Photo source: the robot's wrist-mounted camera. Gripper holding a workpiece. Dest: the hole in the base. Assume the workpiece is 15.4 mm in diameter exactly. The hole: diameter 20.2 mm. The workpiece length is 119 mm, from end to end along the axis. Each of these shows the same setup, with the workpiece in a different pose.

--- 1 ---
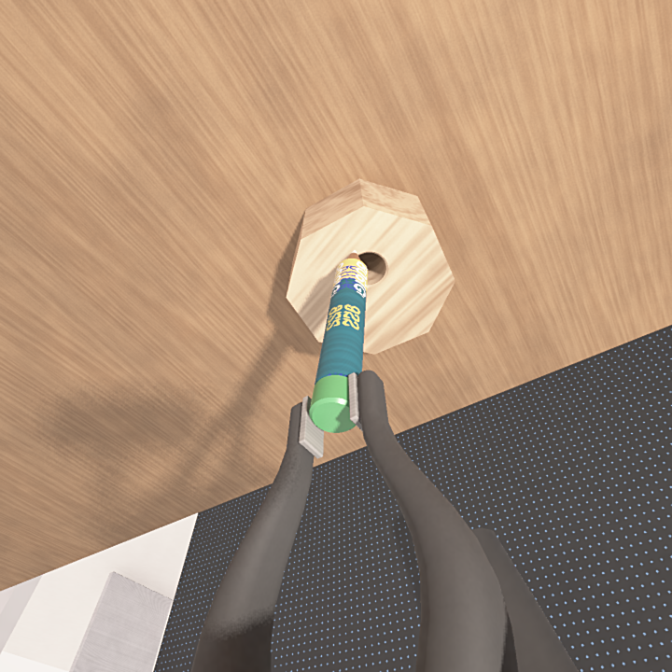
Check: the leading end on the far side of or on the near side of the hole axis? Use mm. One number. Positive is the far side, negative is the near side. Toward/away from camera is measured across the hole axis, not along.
-12.8
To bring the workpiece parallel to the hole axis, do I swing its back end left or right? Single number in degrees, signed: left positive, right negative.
-5
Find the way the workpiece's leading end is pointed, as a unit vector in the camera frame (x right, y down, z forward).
[0.09, -0.59, 0.80]

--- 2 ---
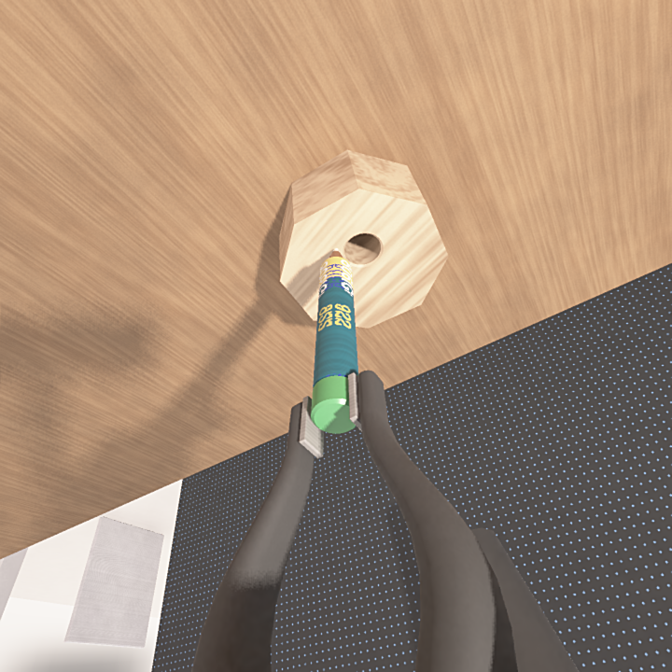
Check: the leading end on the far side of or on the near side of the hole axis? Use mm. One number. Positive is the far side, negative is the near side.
-6.7
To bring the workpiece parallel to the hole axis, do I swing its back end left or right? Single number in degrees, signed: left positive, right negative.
-4
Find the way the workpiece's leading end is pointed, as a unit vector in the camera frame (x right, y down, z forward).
[0.00, -0.60, 0.80]

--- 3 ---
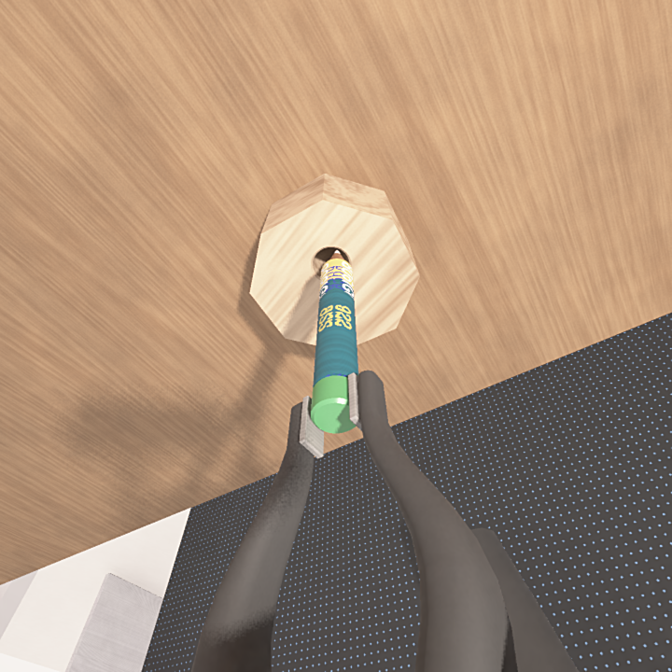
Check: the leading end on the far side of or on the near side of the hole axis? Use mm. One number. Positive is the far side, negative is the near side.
-8.1
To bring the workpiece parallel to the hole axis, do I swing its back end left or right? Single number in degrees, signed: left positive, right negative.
0
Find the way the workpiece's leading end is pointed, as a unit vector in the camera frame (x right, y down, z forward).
[0.00, -0.59, 0.81]

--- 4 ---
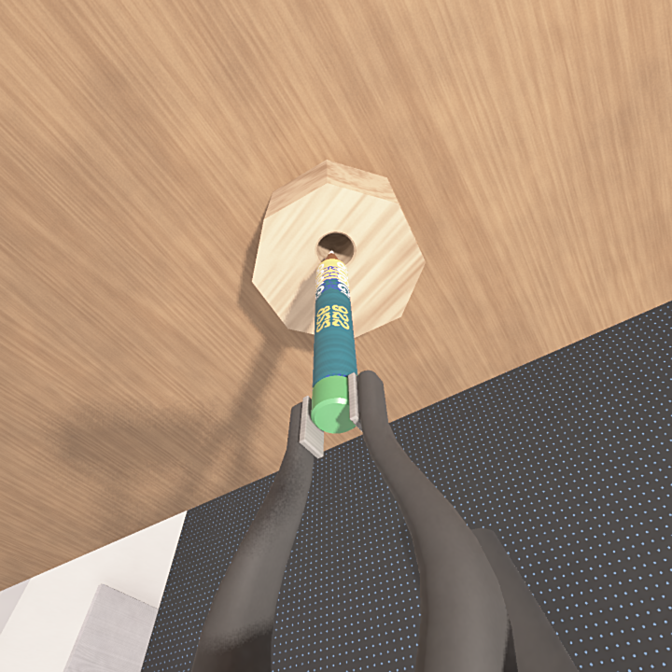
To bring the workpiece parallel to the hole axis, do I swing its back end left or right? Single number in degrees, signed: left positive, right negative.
0
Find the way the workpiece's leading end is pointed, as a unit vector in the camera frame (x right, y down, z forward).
[-0.02, -0.59, 0.81]
